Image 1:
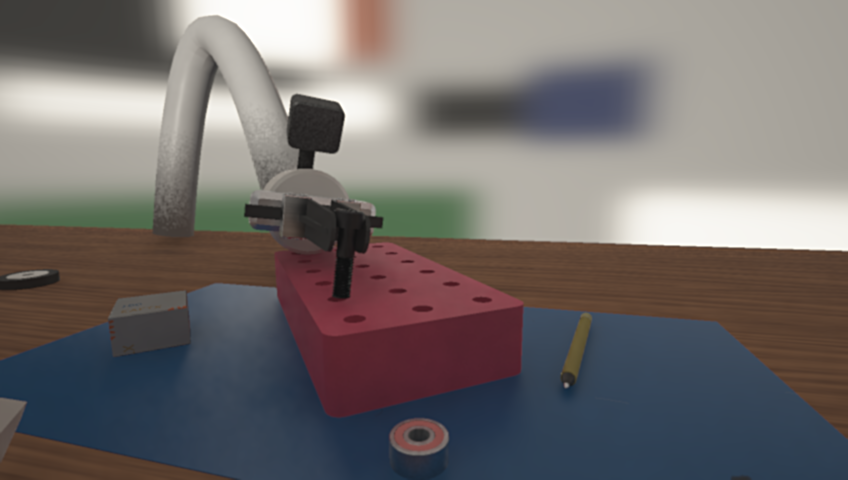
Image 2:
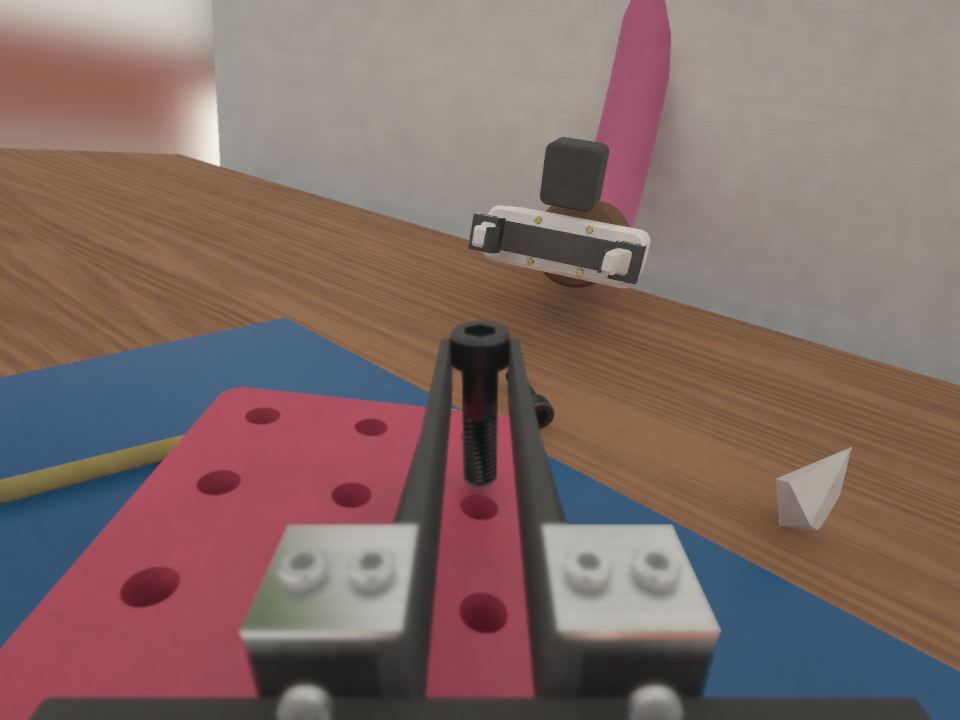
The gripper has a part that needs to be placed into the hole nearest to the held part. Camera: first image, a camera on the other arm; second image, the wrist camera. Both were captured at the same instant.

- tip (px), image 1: (341, 296)
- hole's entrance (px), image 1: (337, 298)
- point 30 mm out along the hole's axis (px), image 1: (334, 244)
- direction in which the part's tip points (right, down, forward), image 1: [-0.12, 0.99, 0.11]
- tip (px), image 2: (480, 476)
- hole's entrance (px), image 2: (479, 506)
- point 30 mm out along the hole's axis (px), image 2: (495, 413)
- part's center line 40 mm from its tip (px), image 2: (480, 350)
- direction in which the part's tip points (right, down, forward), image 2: [0.00, 0.91, 0.42]
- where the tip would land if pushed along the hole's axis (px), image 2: (478, 486)
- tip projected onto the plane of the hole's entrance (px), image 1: (341, 303)
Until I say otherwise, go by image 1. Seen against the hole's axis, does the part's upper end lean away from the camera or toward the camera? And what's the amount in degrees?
away, 2.1°
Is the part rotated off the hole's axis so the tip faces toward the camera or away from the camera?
toward
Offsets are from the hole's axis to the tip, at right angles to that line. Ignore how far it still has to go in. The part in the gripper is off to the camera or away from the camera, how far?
To the camera, 8.6 mm.
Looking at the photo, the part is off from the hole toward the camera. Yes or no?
Yes
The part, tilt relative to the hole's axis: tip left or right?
left
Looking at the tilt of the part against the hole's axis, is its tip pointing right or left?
left
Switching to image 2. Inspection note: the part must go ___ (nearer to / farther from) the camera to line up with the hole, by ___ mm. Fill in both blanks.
Nearer to, 8.8 mm
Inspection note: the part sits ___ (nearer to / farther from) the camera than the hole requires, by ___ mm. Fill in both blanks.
Farther from, 8.8 mm
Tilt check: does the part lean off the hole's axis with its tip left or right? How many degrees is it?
right, 8.0°
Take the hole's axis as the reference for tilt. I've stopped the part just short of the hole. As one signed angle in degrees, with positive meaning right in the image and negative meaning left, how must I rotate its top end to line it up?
8.0°
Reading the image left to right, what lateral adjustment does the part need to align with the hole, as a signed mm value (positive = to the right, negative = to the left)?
+1.3 mm
